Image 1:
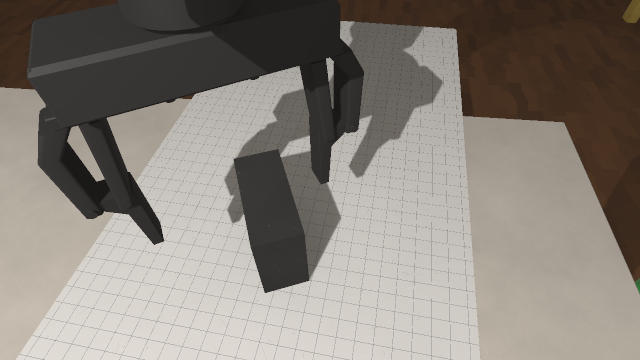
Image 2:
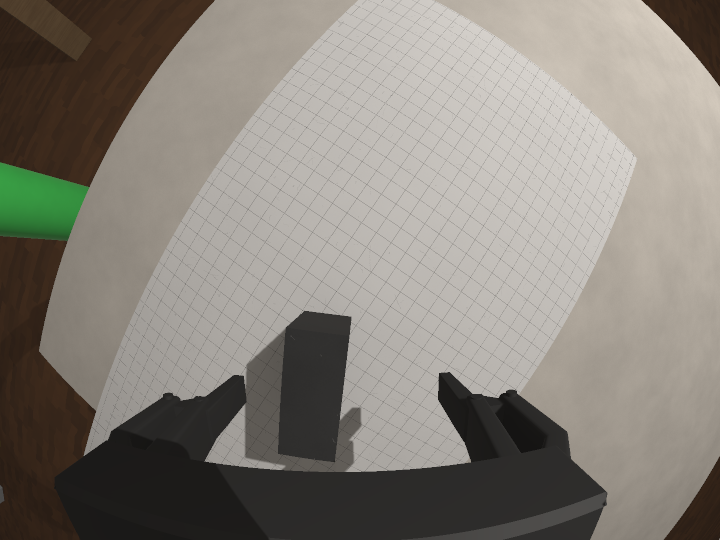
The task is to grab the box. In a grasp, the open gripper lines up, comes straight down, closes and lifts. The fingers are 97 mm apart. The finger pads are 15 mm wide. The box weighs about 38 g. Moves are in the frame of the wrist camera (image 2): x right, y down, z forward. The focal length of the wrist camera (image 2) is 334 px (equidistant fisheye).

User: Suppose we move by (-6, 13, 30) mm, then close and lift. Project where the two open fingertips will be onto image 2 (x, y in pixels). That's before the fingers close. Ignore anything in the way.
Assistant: (253, 390) and (415, 389)

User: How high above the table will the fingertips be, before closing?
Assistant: 41 mm

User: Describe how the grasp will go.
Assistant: It's held firmly, and lifts cleanly.

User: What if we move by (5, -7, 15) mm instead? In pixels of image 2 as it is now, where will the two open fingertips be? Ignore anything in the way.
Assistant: (261, 368) and (440, 364)

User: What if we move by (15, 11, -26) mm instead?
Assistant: (261, 433) and (482, 425)
